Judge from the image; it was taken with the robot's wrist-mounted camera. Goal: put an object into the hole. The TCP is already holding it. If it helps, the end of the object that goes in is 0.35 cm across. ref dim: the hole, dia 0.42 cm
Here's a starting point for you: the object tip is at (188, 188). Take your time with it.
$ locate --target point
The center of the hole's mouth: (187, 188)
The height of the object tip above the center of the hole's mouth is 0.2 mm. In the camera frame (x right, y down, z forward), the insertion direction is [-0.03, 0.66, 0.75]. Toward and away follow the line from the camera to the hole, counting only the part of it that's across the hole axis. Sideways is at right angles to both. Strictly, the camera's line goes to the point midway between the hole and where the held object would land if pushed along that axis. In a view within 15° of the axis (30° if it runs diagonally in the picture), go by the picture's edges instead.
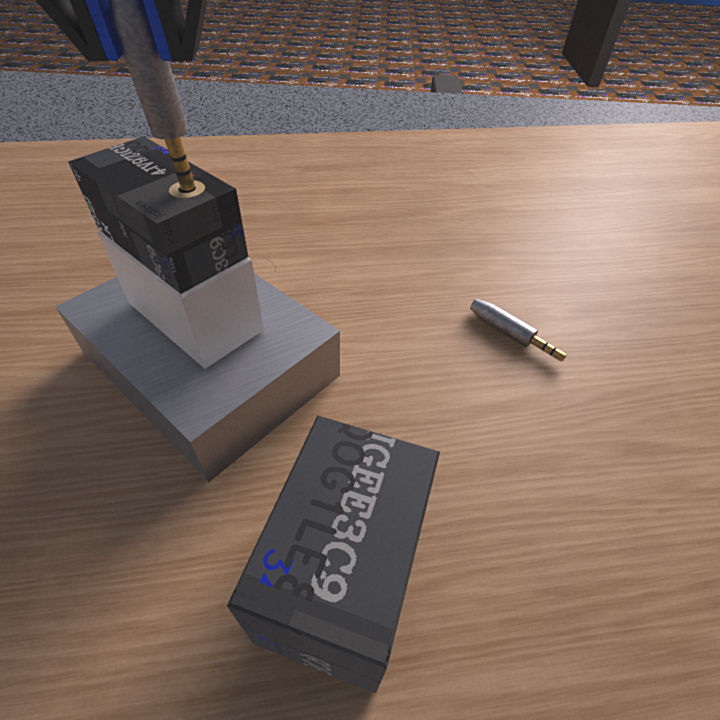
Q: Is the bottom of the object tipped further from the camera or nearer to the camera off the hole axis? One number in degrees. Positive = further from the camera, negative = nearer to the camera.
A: 2.8
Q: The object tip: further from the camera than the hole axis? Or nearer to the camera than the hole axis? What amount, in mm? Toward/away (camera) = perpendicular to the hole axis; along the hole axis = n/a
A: 0 mm
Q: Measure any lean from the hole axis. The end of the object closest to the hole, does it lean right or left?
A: It leans right.
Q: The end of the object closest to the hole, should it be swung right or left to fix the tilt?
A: It should be swung left.
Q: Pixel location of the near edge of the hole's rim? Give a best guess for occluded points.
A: (188, 193)
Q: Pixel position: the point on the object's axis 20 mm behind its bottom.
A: (160, 102)
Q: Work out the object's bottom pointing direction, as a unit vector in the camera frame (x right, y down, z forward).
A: [0.00, 0.61, 0.79]
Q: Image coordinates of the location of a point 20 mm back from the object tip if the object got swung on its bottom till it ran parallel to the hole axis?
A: (165, 99)
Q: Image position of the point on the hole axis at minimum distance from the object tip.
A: (186, 188)
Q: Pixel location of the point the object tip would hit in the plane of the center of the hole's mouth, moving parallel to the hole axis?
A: (188, 189)
